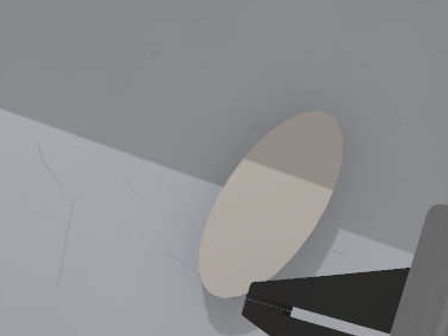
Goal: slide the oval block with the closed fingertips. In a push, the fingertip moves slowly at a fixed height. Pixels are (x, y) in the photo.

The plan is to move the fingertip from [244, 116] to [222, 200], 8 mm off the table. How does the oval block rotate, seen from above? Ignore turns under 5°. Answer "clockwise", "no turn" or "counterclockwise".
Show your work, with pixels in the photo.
In the photo, it goes mostly down.
The center of mass is at [270, 205].
The push's line passes left of the center of mass.
Pushing down, left of the center of mass, turns it counterclockwise.
Answer: counterclockwise
